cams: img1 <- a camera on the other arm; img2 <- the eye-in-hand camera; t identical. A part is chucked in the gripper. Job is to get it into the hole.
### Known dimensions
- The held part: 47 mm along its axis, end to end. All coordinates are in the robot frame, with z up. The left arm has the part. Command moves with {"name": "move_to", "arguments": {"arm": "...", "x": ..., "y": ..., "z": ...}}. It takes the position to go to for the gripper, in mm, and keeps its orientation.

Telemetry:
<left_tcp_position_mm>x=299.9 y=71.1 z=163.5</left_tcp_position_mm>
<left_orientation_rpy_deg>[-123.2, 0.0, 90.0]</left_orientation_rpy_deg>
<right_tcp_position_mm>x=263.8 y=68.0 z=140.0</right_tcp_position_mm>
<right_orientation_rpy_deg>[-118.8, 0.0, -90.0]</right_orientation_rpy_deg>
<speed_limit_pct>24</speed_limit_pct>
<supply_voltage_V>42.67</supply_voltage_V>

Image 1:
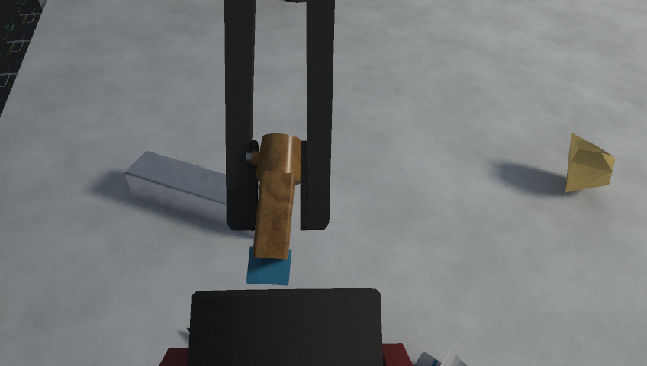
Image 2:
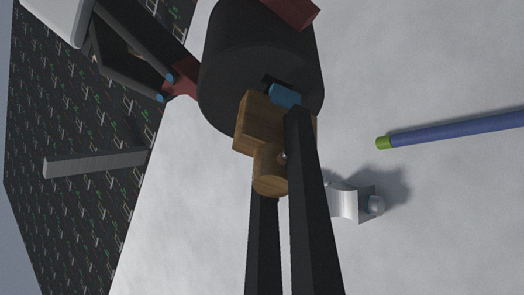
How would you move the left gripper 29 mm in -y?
{"name": "move_to", "arguments": {"arm": "left", "x": 299.9, "y": 42.1, "z": 163.5}}
